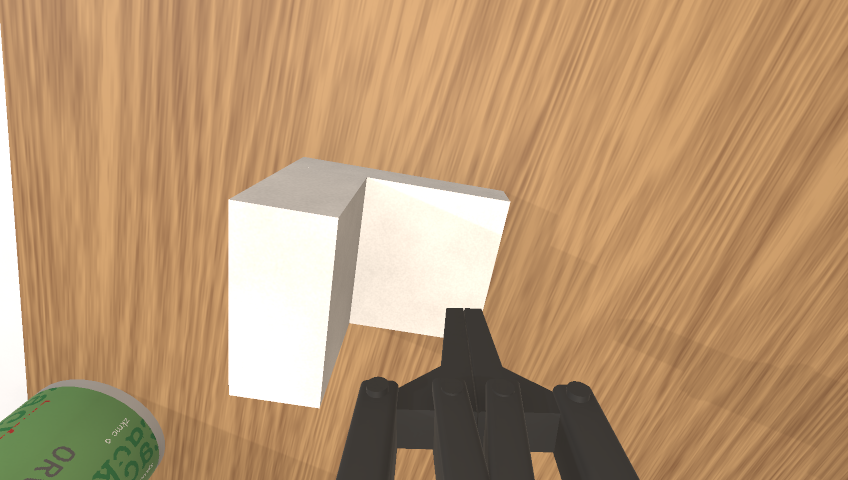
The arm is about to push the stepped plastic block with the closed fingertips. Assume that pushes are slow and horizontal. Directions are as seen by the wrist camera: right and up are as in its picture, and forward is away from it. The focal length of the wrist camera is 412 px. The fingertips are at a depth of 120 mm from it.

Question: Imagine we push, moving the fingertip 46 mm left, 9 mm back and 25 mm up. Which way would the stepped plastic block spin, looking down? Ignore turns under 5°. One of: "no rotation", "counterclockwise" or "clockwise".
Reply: counterclockwise

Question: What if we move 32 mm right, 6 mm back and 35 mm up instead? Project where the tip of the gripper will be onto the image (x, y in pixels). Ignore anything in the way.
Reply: [582, 201]

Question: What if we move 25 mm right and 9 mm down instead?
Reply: [550, 356]

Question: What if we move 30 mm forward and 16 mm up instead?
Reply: [455, 261]
